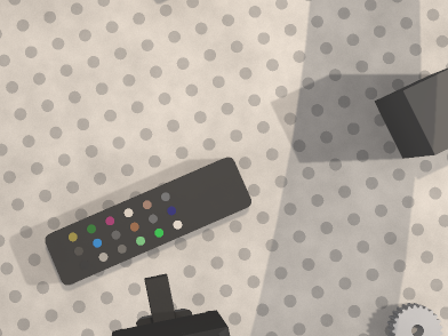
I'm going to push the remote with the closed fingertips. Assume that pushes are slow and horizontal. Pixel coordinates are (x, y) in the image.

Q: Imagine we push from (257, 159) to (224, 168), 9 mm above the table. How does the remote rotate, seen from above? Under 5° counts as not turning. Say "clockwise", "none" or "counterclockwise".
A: none
